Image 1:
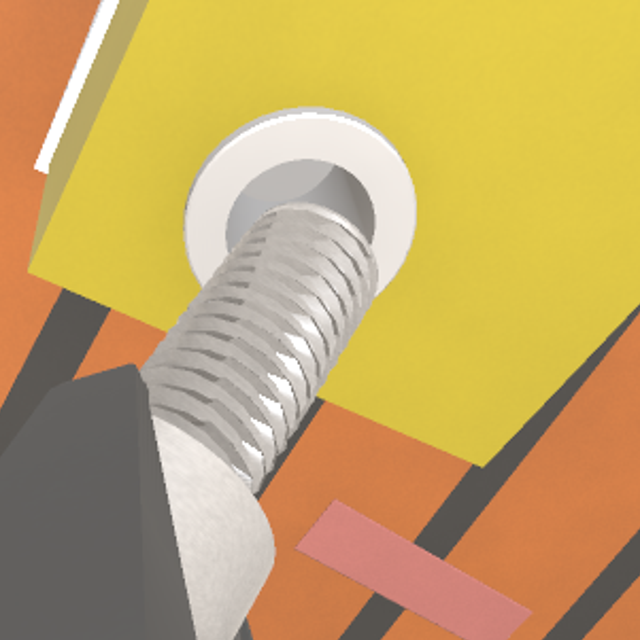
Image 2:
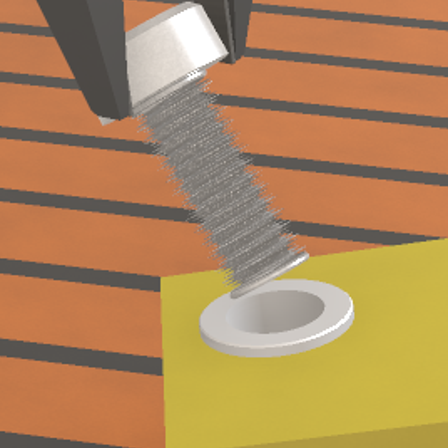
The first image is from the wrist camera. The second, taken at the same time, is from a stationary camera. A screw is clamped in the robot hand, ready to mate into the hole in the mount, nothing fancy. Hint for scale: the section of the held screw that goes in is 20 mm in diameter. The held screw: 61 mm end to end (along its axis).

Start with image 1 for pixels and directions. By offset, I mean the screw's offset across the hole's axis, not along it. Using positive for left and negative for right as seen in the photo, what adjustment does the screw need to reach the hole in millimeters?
+1 mm

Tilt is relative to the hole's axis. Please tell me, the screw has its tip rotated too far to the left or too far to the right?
Too far to the right.

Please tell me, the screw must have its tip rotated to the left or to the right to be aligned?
To the left.
